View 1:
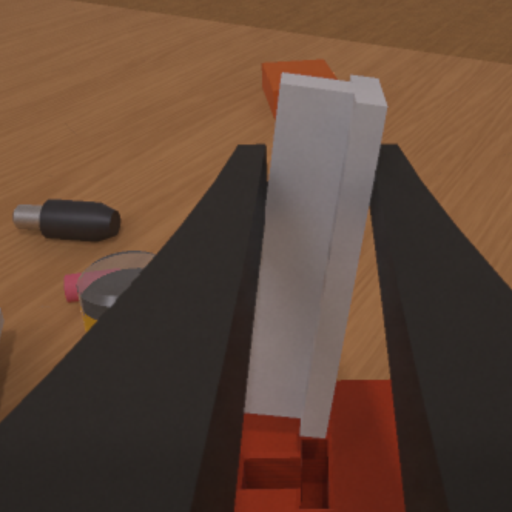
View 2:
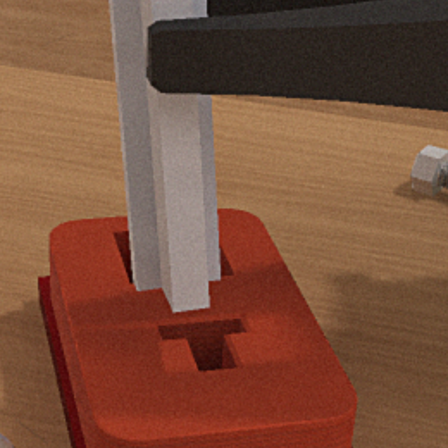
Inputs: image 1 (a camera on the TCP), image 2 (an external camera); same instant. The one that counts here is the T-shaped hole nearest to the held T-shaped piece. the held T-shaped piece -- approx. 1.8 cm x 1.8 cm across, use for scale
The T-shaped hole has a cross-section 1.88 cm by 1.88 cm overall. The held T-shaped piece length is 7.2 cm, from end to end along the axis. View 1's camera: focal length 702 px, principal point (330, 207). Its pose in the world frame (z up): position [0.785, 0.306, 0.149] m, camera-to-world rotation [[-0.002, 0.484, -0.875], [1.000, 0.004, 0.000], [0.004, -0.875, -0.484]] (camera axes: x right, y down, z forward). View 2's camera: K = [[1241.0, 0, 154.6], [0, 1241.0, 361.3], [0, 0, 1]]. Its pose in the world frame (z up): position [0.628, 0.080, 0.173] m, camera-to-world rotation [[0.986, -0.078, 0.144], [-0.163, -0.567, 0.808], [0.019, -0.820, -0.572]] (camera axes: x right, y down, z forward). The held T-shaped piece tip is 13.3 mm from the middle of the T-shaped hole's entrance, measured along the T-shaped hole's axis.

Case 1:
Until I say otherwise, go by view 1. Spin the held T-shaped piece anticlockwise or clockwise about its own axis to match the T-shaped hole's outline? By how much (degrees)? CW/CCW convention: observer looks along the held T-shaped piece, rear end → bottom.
Anticlockwise, 1°
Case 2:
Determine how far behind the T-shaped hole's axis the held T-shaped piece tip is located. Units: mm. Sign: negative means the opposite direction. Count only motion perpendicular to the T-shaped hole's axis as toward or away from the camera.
6
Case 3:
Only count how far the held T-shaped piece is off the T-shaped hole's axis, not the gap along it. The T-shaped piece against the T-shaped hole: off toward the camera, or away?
away
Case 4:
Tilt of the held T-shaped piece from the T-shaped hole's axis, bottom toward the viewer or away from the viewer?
Toward
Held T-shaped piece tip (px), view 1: (283, 404)
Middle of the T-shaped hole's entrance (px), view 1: (285, 469)
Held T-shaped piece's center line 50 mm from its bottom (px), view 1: (315, 198)
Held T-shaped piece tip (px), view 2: (182, 292)
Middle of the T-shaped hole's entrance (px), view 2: (208, 342)
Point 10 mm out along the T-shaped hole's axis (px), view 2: (210, 302)
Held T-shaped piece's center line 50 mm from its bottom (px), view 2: (166, 52)
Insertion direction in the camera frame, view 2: [-0.02, 0.82, 0.57]
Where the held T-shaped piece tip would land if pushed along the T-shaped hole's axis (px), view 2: (180, 345)
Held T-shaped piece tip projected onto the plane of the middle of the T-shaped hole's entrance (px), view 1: (285, 447)
